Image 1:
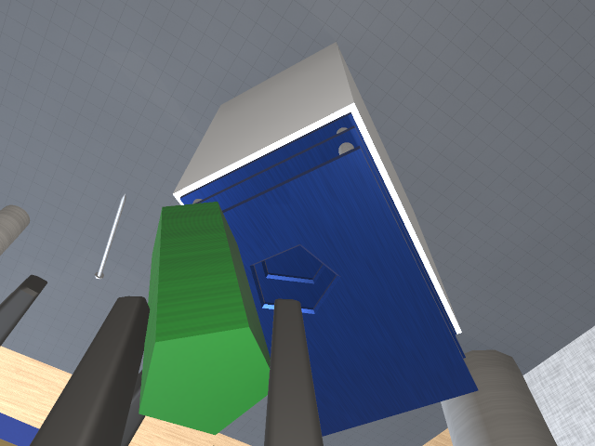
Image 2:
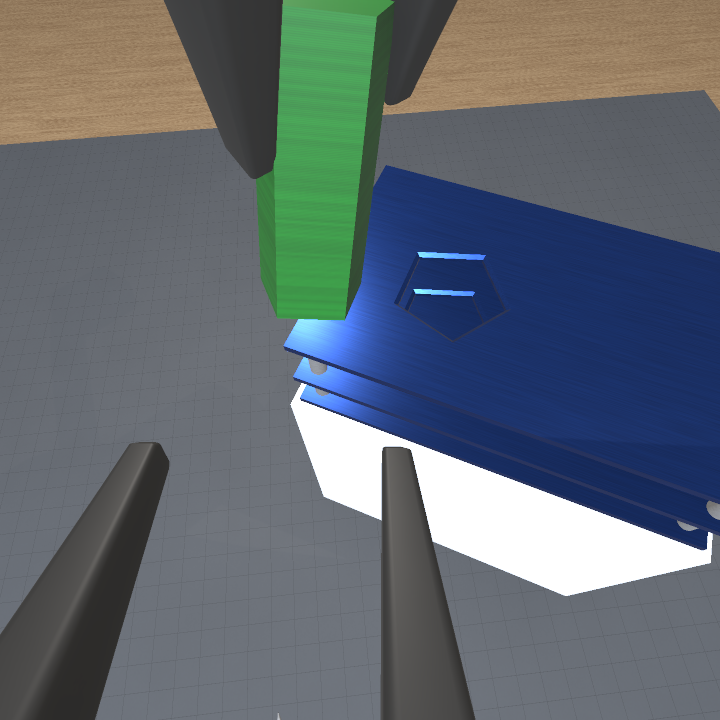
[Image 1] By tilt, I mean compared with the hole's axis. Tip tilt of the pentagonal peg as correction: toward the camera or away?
As correction, the tip should be tilted 10° toward the camera.
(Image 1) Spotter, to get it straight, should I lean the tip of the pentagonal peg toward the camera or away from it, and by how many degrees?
Toward the camera, 10°
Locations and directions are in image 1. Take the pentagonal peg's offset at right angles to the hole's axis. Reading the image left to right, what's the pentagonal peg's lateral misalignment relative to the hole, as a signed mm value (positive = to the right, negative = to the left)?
-34.3 mm
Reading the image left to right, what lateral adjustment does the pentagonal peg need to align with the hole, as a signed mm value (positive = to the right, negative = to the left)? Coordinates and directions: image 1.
+34.3 mm
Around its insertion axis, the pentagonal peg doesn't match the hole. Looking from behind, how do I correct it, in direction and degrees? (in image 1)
Counter-clockwise by 28°
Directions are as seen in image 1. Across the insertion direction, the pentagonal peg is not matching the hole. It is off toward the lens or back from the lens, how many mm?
Toward the lens, 14.4 mm.
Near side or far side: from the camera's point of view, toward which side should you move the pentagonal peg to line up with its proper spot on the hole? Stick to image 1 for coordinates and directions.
Far side
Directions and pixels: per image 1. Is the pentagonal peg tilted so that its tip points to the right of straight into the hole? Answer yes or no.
no
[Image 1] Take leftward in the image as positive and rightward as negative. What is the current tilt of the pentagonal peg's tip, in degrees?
14°
